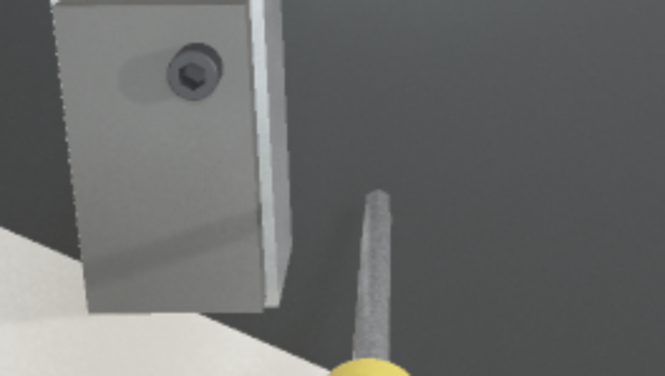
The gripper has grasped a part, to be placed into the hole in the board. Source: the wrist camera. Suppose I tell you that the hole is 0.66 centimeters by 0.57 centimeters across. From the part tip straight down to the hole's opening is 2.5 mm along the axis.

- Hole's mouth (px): [192, 76]
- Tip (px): [378, 200]
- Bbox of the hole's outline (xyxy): [178, 62, 205, 90]
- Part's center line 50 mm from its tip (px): [373, 298]
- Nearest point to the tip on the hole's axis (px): [190, 79]
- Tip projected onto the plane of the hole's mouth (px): [378, 196]
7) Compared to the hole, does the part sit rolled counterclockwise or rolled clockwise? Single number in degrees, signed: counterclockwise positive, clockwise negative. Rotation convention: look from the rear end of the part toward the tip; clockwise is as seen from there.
-0.4
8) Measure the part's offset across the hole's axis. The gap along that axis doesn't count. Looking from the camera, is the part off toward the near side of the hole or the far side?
Far side
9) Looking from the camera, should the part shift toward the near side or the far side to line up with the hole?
Near side
